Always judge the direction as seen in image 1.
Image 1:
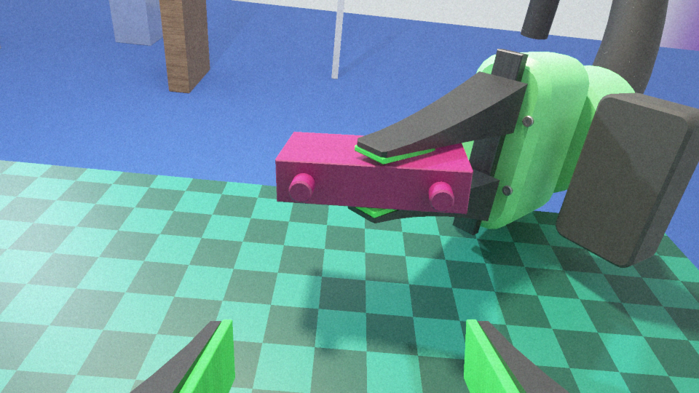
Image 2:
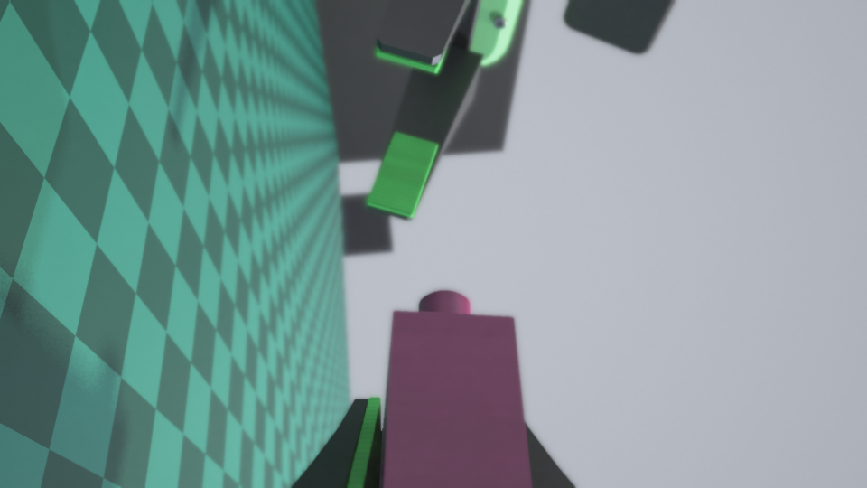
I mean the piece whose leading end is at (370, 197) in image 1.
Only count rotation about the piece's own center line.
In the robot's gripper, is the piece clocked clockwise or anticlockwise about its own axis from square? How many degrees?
anticlockwise, 6 degrees
